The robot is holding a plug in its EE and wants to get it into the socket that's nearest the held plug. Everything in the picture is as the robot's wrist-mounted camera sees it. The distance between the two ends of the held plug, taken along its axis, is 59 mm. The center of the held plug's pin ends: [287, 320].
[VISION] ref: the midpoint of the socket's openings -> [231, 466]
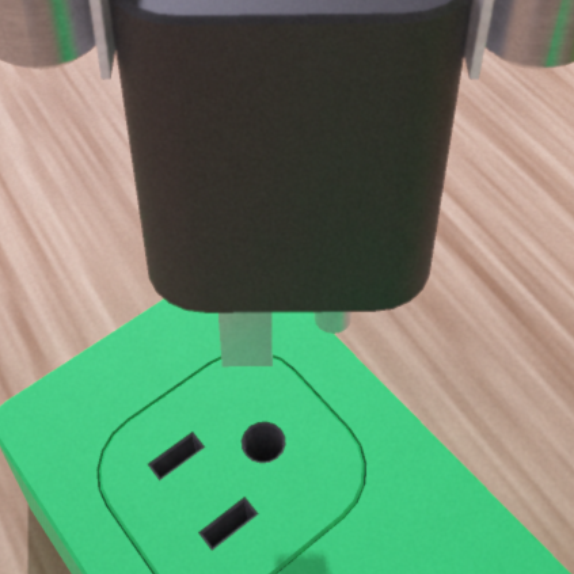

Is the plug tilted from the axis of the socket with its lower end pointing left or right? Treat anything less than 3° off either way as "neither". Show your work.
Lower end at [287, 320]
30 mm back along its center line: [288, 158]
If it were straight, that would be at [277, 166]
The difference has a component of 12.0 px right
At about 9.11 px/mm, that's 12.0 / 9.11 = 1.3 mm
Its back end leans asin(1.3 / 30) = 2° that way, so its lower end points left
=> neither
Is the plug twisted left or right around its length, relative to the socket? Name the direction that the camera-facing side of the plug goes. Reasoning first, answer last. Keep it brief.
Across its lower end, its midline runs from [224, 321] to [350, 320]
Matched to the socket, that would run from [236, 354] to [335, 289]
So it's rolled about 38° left
=> left
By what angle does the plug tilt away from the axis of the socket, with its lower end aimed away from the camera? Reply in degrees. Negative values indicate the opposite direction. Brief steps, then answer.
If it were straight, the plug would be seen about 34° from end-on
It's seen about 36° from end-on
Its back end leans 36 - 34 = 2° away from the camera, so its lower end points toward the camera
=> -2
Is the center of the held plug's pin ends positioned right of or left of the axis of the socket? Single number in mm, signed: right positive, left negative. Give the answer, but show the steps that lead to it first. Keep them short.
Lower end at [287, 320], socket at [231, 466]
Gap along the axis ≈ 25.1 mm
Pushed straight in, it lands at [293, 416]
Its miss has a component of 67.9 px right
Scale that way ≈ 6.9 px/mm
Offset = 67.9 / 6.9 = 9.8 mm
=> +9.8
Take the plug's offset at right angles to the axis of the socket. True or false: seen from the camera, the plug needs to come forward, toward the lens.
True
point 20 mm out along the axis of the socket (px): [219, 394]
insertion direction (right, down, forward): [0.05, 0.70, 0.71]
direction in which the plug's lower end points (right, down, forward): [0.01, 0.73, 0.68]
